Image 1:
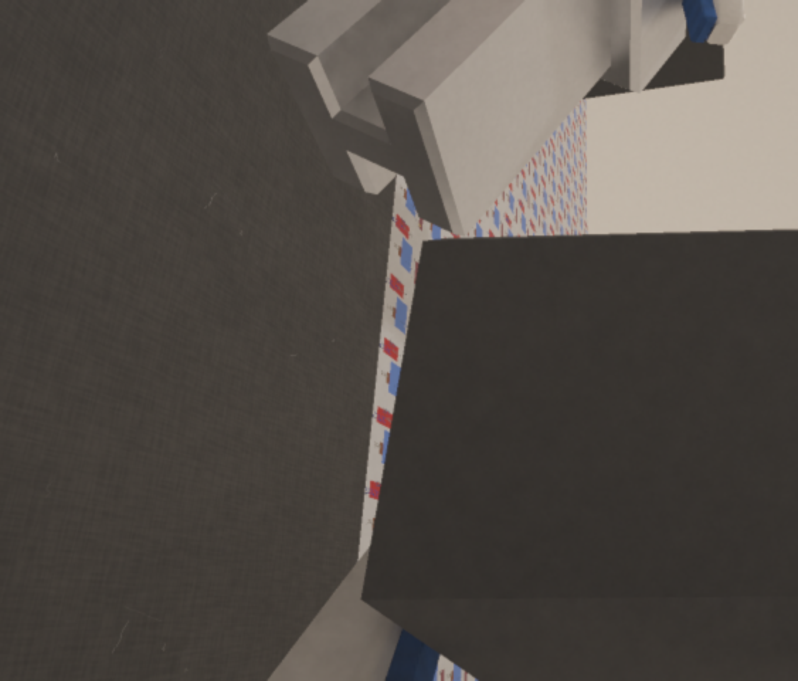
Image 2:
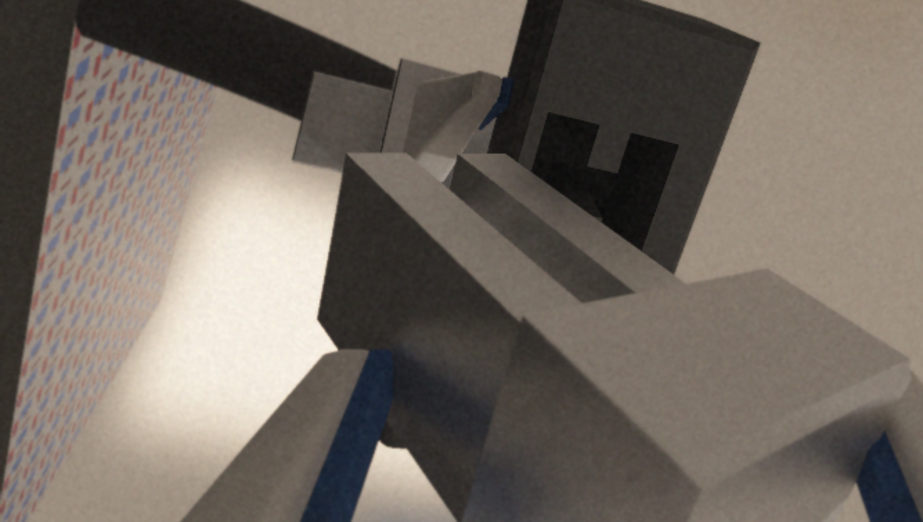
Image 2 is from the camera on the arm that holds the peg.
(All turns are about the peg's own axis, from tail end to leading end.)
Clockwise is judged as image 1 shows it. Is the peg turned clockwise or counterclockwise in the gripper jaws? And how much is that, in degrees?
22.3° counterclockwise
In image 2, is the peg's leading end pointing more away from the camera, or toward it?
away
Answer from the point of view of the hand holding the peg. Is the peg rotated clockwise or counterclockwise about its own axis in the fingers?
clockwise
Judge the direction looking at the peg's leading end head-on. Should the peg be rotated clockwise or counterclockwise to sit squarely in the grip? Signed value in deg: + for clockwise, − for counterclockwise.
22.3
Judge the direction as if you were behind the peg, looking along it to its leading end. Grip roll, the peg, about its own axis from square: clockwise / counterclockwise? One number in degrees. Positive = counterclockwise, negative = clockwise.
-22.3
